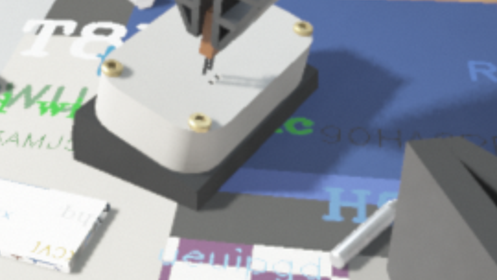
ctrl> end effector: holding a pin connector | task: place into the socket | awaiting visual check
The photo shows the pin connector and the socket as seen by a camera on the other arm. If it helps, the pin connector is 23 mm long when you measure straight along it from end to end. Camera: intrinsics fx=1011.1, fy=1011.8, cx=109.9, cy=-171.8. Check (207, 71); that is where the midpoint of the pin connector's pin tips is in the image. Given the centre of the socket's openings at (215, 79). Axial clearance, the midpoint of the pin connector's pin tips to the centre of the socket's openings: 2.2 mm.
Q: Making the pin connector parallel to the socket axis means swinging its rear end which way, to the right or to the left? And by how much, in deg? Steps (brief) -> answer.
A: Tip at (207, 71)
10 mm back along its center line: (212, 44)
If it were straight, that would be at (213, 45)
The difference has a component of 0.5 px to the left
At about 3.35 px/mm, that's 0.5 / 3.35 = 0.1 mm
Its rear end leans asin(0.1 / 10) = 1° that way, so its tip points to the right
So: 1° right
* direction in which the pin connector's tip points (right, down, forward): [-0.13, 0.91, 0.40]
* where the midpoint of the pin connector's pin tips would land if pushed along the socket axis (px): (205, 77)
